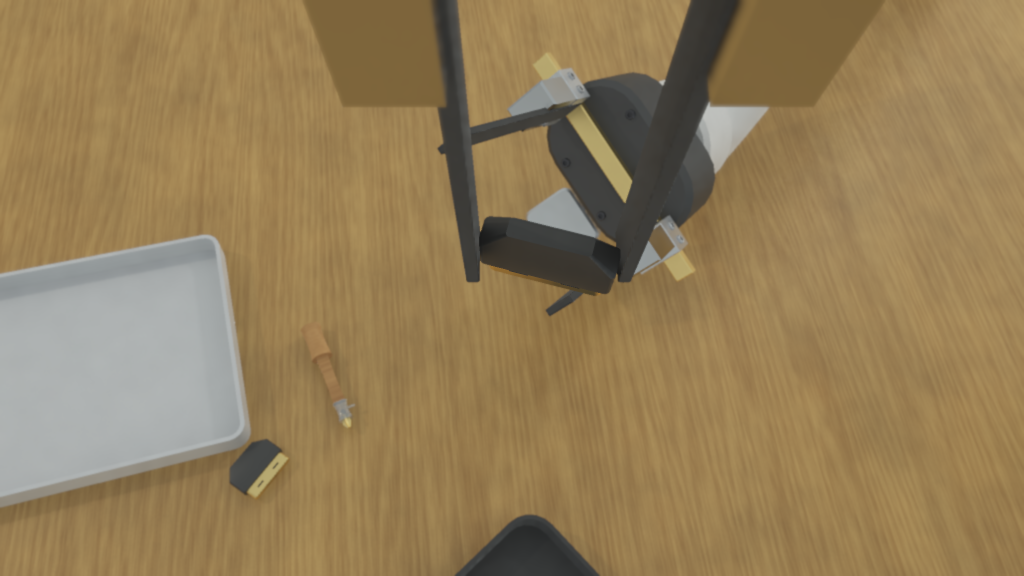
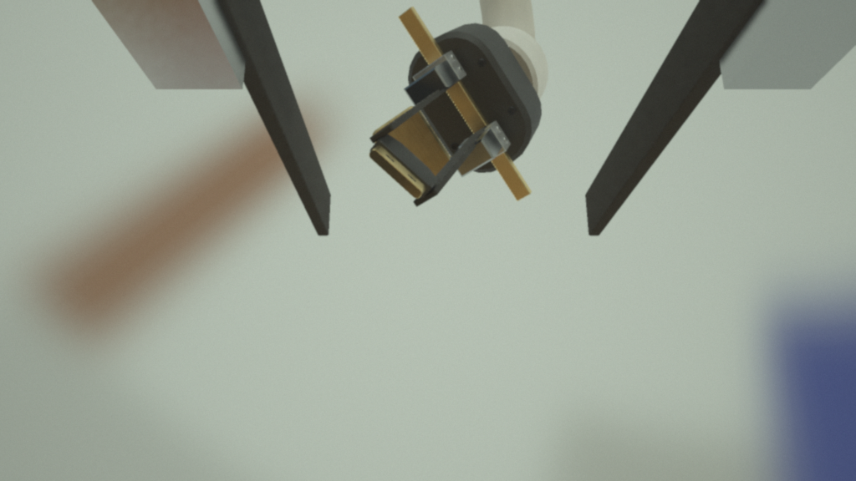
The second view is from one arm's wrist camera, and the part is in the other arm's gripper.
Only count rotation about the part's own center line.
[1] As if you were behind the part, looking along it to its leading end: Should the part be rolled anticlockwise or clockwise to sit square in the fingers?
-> anticlockwise
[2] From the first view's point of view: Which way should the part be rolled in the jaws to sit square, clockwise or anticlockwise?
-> anticlockwise
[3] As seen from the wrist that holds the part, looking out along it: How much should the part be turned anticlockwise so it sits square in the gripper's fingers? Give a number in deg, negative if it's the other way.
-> 15
